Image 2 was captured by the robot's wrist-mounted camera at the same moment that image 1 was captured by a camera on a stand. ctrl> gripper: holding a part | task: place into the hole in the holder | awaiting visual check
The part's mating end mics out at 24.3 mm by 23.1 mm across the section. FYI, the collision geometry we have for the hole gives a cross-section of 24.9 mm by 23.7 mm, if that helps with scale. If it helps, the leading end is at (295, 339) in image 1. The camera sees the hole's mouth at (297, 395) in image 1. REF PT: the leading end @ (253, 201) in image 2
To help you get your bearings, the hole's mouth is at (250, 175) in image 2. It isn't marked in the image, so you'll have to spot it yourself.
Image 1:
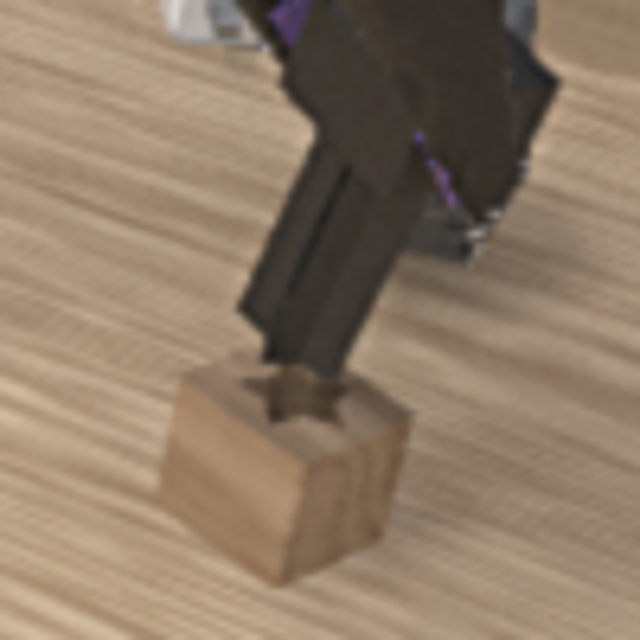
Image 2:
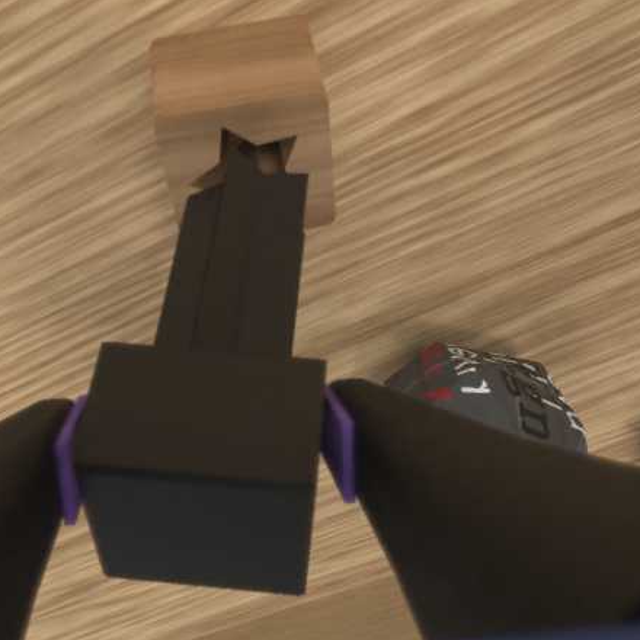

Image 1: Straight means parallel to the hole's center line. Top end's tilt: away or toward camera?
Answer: toward

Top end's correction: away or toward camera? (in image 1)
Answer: away

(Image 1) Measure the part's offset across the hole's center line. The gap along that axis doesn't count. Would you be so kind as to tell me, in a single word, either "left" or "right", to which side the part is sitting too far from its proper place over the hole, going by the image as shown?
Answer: left

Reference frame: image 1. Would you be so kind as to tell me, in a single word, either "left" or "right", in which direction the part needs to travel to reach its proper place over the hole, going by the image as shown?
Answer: right

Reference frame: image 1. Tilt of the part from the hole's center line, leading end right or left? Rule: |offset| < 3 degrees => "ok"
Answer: left

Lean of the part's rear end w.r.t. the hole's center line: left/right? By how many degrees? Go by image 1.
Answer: right, 9.9 degrees

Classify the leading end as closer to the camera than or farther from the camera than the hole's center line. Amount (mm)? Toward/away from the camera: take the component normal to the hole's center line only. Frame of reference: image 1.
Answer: closer, 4 mm

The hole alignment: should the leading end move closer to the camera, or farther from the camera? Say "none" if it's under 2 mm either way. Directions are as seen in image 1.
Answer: farther

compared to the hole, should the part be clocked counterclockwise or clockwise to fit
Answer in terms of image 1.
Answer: counterclockwise

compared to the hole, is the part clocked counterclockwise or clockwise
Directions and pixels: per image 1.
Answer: clockwise
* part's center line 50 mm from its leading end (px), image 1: (391, 138)
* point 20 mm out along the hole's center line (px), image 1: (317, 307)
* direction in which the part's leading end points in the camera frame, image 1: [-0.27, 0.74, 0.61]
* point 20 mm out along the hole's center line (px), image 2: (260, 239)
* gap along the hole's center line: 14 mm
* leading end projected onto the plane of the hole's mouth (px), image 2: (246, 155)
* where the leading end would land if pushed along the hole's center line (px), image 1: (281, 403)
